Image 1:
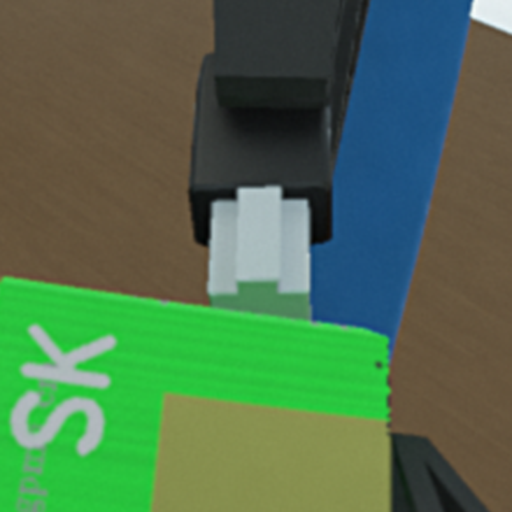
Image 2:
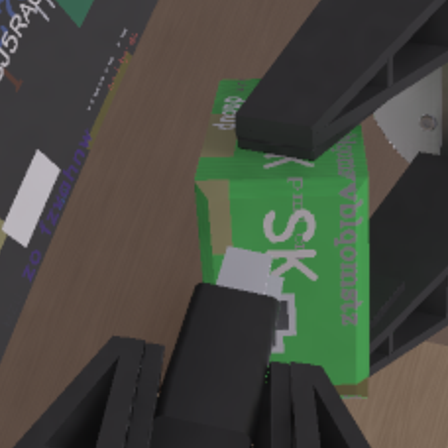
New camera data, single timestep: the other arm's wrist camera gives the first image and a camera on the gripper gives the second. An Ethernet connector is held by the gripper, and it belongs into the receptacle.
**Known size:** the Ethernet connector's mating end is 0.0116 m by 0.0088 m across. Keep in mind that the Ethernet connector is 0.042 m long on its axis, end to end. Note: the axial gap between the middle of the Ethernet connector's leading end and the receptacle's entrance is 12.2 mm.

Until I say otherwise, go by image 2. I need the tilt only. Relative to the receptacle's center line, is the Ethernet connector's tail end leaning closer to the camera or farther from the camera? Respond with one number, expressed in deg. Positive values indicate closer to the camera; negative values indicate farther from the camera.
-2.3

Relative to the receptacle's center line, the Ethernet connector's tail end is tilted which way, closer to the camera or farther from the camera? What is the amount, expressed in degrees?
2.3 deg farther

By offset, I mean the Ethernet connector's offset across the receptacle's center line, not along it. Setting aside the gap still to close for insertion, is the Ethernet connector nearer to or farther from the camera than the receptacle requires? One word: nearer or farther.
nearer

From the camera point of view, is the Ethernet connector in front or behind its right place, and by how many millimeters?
In front, 13.0 mm

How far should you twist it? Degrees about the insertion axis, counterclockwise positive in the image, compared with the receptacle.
+12.3

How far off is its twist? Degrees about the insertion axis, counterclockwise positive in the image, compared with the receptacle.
-12.3

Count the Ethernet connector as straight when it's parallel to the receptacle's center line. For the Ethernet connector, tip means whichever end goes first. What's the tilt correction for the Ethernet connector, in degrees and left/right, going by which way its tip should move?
4.5° left

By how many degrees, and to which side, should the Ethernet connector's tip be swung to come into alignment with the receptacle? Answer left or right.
4.5 degrees, left
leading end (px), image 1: (260, 310)
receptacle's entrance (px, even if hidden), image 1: (136, 385)
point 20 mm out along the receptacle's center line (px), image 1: (155, 242)
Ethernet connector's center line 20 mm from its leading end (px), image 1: (262, 189)
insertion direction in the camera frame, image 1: [-0.06, 0.74, -0.67]
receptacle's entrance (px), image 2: (252, 315)
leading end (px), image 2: (244, 283)
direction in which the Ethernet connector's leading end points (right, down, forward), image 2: [0.09, -0.40, 0.91]
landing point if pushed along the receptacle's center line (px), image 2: (248, 244)
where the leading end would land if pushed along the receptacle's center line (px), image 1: (254, 400)

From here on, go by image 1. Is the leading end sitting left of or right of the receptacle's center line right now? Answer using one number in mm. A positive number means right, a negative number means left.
13.1

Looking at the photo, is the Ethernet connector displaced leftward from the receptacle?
No

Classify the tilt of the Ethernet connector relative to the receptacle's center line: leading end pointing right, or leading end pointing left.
right

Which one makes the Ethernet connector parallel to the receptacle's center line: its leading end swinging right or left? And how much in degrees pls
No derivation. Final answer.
1.9 deg left
